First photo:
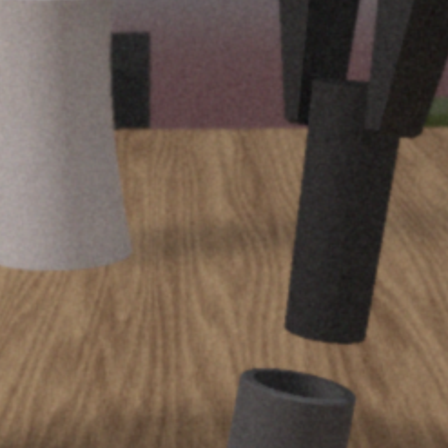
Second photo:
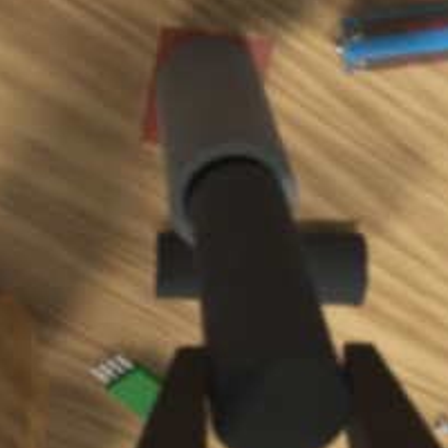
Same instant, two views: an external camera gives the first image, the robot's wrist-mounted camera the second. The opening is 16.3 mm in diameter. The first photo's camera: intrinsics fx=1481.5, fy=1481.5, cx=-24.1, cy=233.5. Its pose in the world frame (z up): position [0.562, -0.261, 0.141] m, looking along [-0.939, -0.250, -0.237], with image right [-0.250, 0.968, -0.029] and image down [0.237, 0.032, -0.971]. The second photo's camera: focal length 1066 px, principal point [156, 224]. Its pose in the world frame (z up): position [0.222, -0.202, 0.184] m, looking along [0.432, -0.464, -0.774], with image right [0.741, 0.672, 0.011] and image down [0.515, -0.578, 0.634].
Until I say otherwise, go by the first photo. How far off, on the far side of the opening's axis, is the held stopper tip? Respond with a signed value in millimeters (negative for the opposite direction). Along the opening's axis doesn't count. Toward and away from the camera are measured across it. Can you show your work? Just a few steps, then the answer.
The first photo: tip at [324, 332], opening at [298, 384]
The second photo: tip at [238, 206], opening at [232, 200]
Let g be the gap along the axis, d the offset away from the first photo's camera, and s the offset to the right in the first photo
s ≈ 2.8 mm
In the first photo it looks 10.1 mm out along the axis: 0.97 g + 0.24 d = 10.1
In the second photo it looks 1.1 mm out along the axis: 0.48 g - 0.73 d - 0.5 s = 1.1
Solving: g = 9.7 mm, d = 2.9 mm
So: 2.9
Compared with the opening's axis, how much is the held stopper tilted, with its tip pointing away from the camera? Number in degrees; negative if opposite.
2
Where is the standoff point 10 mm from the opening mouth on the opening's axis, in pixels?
[308, 331]
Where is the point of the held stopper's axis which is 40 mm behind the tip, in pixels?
[356, 113]
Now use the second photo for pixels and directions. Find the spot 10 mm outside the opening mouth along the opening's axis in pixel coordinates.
[239, 231]
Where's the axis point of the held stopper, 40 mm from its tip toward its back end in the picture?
[274, 383]
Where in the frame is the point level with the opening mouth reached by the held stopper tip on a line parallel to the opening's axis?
[232, 177]
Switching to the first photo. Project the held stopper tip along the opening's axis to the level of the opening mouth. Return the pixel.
[314, 383]
